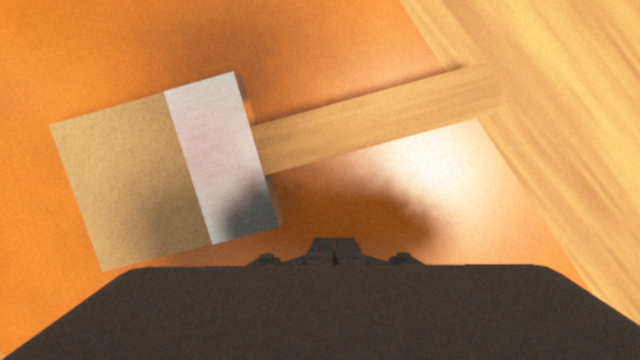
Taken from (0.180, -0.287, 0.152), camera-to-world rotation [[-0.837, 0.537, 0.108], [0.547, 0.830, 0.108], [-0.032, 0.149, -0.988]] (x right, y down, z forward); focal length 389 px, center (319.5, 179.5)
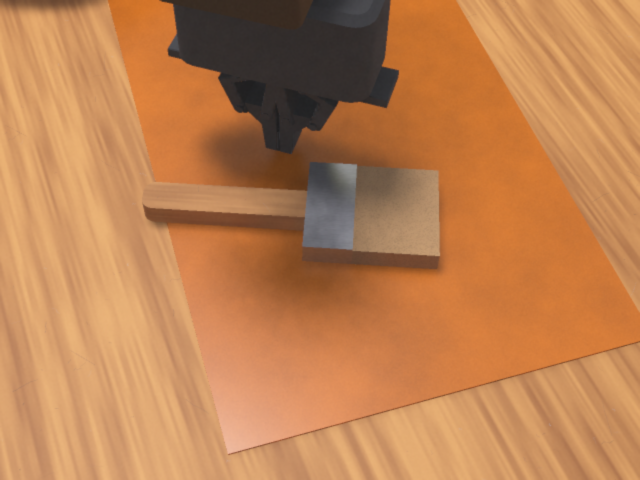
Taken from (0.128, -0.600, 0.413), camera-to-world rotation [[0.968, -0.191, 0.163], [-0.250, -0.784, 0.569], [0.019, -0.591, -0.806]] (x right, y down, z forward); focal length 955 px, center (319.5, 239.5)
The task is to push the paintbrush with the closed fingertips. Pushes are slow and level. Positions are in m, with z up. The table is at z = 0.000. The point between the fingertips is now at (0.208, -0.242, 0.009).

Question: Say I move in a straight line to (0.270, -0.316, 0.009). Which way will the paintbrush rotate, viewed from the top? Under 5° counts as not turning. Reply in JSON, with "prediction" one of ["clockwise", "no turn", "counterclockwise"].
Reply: {"prediction": "clockwise"}
